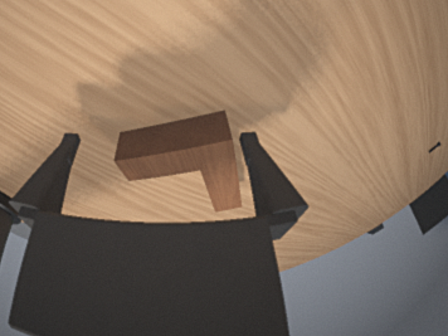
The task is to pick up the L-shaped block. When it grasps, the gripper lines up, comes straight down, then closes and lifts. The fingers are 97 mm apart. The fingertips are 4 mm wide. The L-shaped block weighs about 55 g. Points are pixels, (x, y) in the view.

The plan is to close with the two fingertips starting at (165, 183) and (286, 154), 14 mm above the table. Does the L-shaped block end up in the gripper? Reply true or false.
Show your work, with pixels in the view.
Way in: clear.
The fingers overlap it by 12 mm from their tips.
Width at the pads: 23 mm
Once gripped, the pads press on it head-on.
Weight: about 55 g
Center of mass: (200, 164), 20 mm horizontally from the middle of where it's gripped
The pads can hold that.
Answer: true
